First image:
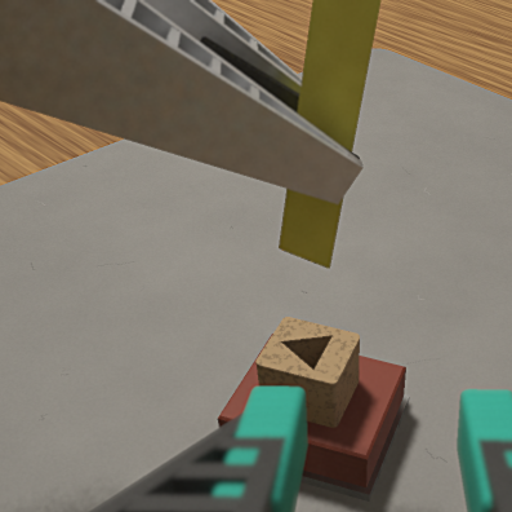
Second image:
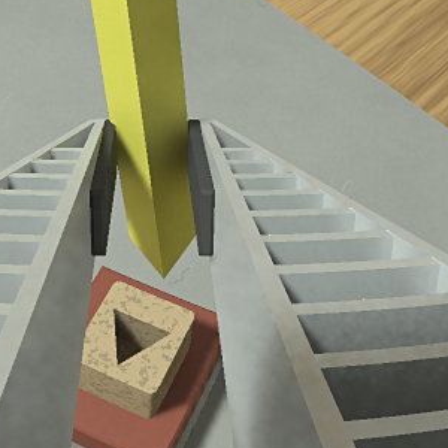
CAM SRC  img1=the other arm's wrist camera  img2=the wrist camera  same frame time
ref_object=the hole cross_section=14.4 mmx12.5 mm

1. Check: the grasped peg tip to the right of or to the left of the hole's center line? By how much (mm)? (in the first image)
1.6 mm right

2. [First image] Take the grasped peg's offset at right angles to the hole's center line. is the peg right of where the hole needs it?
yes

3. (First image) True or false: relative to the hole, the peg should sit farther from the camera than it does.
True

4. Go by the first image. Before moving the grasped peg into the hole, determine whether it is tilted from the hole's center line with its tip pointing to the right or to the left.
Left

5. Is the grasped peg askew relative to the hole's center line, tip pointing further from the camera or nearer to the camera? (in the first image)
Nearer

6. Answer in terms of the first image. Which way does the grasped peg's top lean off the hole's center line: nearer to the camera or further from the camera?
Further

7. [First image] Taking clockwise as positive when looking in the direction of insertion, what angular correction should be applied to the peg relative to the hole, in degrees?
25°

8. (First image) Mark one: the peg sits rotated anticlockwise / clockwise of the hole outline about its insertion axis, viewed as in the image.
anticlockwise
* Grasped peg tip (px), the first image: (311, 254)
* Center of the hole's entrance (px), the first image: (309, 348)
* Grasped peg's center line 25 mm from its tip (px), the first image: (329, 146)
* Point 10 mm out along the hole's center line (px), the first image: (307, 320)
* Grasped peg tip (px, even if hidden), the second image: (163, 251)
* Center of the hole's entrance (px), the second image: (134, 335)
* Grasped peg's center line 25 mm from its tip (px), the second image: (150, 148)
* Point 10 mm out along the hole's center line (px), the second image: (134, 315)
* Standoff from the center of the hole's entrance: 34.1 mm
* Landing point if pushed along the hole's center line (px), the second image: (158, 330)
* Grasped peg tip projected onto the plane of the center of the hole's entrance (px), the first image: (315, 362)

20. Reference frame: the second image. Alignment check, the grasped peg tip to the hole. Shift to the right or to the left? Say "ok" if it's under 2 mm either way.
Left

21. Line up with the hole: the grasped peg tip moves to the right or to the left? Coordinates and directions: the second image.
Left

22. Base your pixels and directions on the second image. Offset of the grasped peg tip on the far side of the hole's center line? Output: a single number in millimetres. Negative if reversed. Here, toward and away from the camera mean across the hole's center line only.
+1.6
